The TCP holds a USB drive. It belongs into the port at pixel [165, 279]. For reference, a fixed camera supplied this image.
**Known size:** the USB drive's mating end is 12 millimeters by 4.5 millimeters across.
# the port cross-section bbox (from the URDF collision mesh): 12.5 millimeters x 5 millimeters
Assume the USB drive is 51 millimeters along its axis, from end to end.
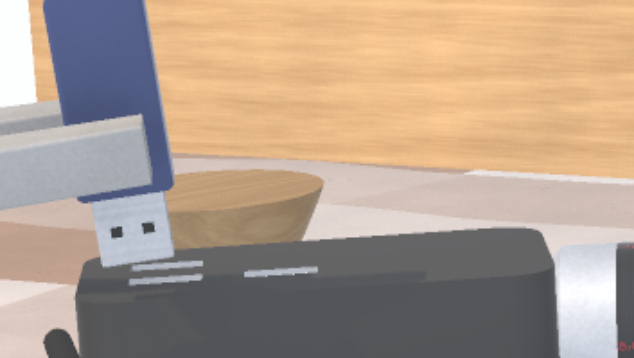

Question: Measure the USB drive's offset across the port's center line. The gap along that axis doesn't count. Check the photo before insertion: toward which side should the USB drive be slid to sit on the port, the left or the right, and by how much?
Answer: The right, 4.1 mm
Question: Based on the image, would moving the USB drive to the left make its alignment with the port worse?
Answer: Yes
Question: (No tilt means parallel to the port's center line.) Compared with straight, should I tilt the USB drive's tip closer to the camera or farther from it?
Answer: Closer to the camera.
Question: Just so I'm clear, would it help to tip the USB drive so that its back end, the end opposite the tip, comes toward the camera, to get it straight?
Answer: No
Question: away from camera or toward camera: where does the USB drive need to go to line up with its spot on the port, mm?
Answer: away from camera, 14.3 mm
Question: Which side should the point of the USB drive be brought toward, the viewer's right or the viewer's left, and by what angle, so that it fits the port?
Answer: The viewer's left, 5°
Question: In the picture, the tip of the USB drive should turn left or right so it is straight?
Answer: left
